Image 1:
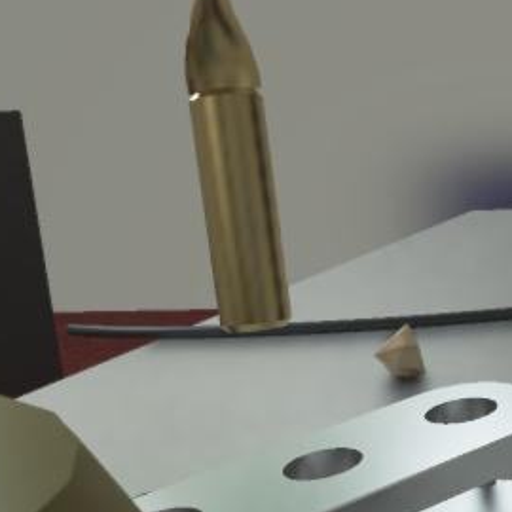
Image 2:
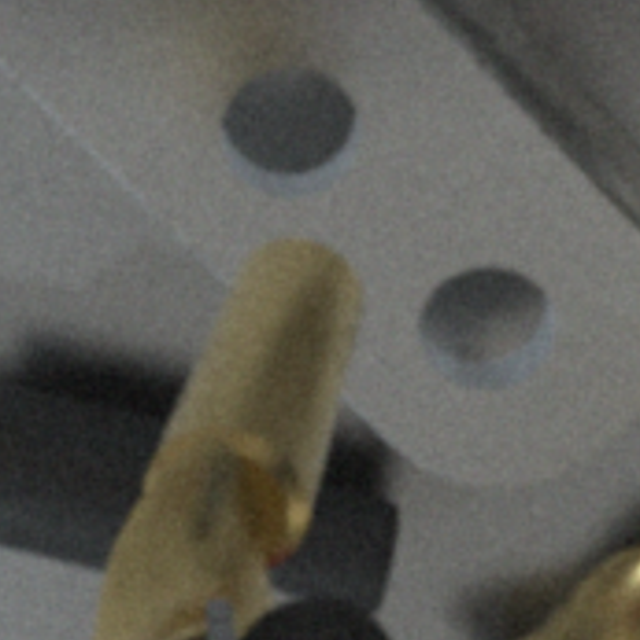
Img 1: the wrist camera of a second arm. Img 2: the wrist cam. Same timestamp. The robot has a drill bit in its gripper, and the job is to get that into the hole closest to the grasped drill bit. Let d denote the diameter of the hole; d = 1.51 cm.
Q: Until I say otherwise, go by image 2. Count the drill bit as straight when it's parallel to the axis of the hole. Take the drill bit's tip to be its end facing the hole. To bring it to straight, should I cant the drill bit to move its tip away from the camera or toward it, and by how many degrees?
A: Tip toward the camera, 2°
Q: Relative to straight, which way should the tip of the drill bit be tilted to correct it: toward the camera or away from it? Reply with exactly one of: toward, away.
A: toward
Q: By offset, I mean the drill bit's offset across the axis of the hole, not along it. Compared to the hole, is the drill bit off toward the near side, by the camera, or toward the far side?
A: Toward the far side, 6.8 mm.
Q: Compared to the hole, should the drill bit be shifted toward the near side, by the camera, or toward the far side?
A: Toward the near side, 6.8 mm.
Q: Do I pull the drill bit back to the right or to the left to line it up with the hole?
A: right
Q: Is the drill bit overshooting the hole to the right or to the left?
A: left
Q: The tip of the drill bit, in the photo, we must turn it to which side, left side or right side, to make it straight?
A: left
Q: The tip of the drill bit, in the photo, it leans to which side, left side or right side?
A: right
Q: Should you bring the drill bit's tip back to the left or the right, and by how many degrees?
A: The left, 10°
